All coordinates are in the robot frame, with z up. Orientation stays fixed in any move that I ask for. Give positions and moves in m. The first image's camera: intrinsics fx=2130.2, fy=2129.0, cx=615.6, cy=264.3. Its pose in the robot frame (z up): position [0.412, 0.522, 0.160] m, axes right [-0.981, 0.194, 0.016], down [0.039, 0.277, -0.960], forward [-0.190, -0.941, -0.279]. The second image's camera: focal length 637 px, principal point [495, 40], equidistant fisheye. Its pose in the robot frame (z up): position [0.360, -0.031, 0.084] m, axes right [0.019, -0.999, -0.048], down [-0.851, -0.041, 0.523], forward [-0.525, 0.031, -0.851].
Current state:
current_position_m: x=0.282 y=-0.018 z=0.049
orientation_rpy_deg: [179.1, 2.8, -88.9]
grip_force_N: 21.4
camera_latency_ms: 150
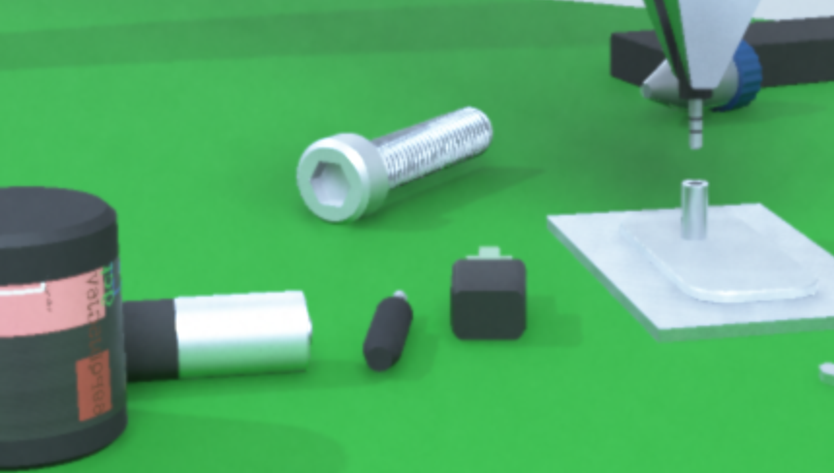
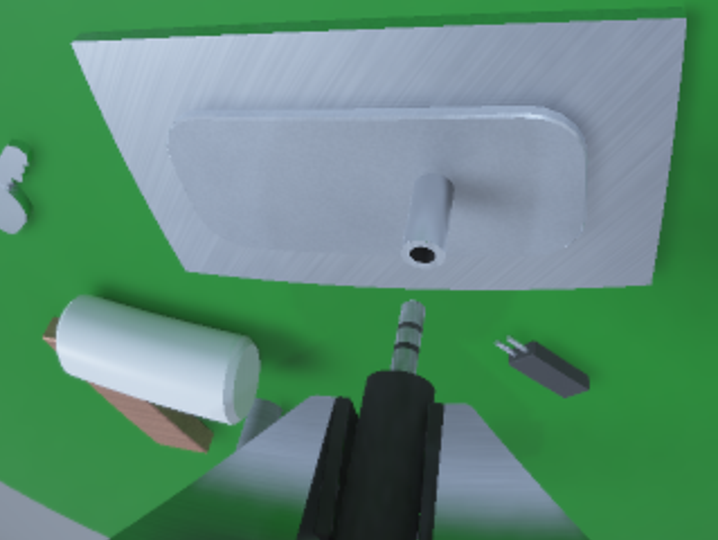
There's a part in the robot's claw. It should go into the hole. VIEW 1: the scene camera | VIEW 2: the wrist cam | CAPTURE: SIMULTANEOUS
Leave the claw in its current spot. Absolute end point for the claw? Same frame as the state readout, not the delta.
x=0.282 y=-0.018 z=0.049
